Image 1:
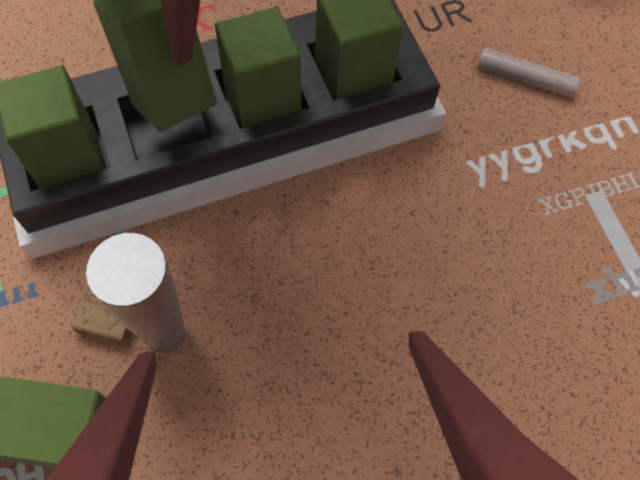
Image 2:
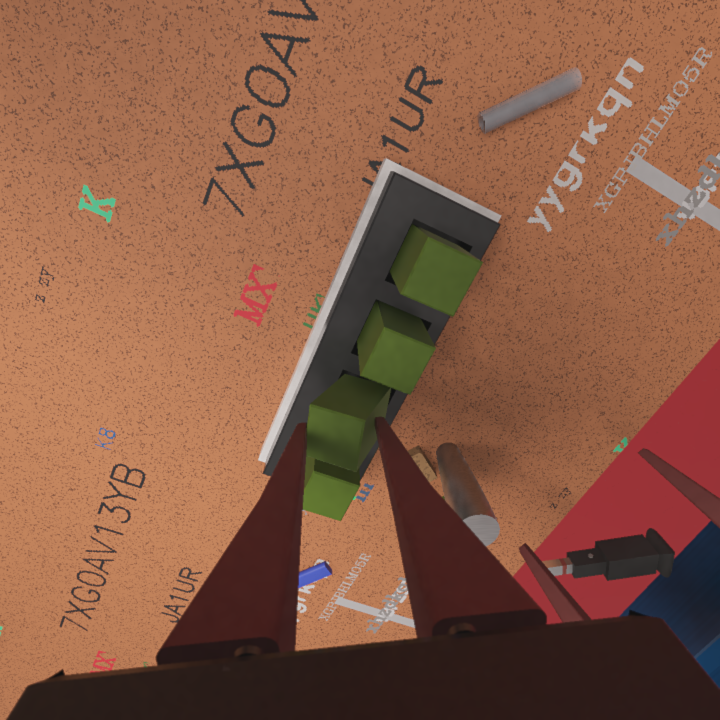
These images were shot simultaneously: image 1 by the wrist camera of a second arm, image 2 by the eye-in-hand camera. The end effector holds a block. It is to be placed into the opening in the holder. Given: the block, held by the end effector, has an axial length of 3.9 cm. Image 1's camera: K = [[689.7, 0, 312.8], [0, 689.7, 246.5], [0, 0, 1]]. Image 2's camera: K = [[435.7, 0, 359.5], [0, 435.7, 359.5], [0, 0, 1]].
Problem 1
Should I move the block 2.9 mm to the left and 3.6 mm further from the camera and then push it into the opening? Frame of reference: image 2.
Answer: No. Swing the block's rear end 20° to the right and 9° further from the camera, pivoting on its leading end. Roll it 16° clockwise, as seen from its rear end. Then make that move, and guide it straight in.
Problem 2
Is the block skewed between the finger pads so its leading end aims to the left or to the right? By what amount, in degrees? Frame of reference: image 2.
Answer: right, 22°
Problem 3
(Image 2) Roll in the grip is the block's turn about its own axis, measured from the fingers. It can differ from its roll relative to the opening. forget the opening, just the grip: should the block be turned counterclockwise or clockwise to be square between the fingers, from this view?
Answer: counterclockwise
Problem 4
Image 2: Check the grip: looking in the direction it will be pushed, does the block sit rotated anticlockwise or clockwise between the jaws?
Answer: It sits rotated clockwise between the jaws.
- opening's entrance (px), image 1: [164, 117]
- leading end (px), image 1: [174, 106]
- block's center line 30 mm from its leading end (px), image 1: [147, 24]
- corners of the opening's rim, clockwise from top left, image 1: [116, 97], [190, 76], [212, 137], [135, 160]
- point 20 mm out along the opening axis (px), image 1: [152, 81]
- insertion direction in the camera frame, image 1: [-0.02, 0.41, 0.91]
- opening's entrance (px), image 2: [358, 403]
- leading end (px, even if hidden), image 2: [364, 401]
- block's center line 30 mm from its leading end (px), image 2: [340, 429]
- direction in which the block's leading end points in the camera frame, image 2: [0.31, -0.26, 0.91]
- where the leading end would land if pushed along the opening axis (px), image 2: [363, 396]
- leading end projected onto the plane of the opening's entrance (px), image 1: [177, 115]
